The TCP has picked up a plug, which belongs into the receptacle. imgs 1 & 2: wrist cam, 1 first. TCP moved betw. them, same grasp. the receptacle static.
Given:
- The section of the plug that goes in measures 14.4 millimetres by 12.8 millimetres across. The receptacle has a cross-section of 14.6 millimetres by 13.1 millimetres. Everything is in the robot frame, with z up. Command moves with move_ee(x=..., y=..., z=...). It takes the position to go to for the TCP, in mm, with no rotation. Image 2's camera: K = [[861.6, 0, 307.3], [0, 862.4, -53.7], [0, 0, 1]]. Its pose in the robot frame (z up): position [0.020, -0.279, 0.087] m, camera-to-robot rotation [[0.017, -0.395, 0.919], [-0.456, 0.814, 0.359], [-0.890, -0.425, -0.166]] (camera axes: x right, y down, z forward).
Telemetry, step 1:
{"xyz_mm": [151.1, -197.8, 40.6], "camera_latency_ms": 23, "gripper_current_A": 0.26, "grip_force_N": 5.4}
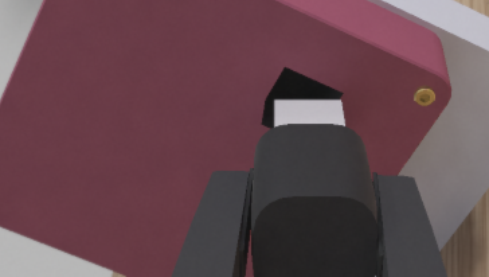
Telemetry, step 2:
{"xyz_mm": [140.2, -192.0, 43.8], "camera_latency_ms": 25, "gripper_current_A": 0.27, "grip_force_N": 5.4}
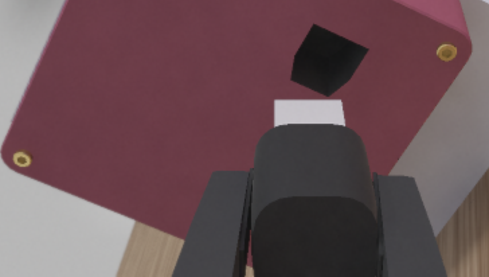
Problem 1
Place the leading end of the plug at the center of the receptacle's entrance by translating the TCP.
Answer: move_ee(x=156.4, y=-199.1, z=43.6)

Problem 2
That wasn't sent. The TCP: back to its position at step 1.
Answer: move_ee(x=151.1, y=-197.8, z=40.6)
